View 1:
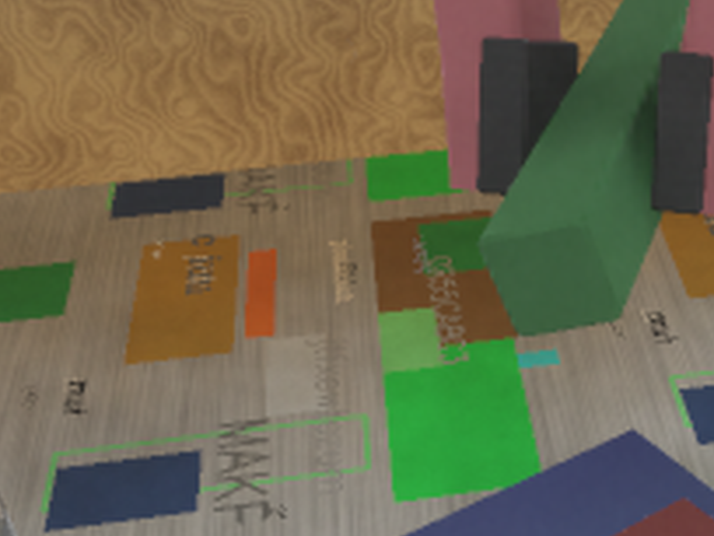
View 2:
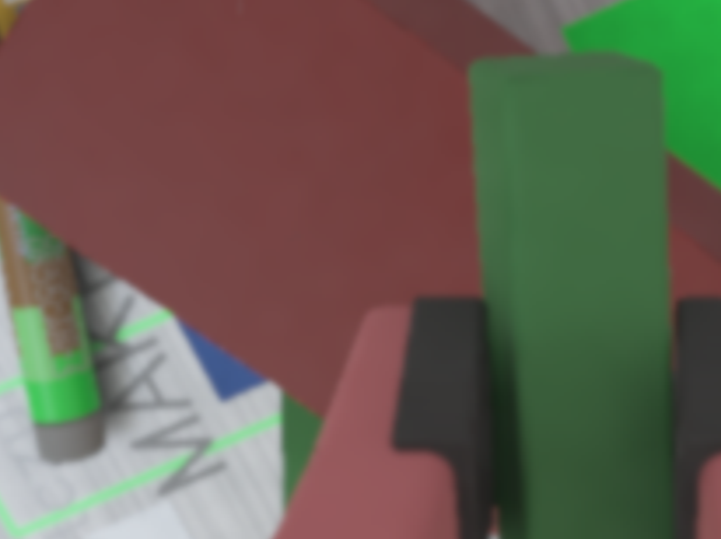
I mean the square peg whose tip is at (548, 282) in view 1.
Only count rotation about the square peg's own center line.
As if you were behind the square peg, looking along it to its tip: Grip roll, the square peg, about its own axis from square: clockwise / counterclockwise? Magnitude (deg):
17.3 deg clockwise
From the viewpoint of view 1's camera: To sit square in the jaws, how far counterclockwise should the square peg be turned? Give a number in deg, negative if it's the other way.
-17.3
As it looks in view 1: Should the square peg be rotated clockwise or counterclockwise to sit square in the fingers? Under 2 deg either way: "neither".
Clockwise
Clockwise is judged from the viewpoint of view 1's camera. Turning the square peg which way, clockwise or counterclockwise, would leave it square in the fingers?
Clockwise
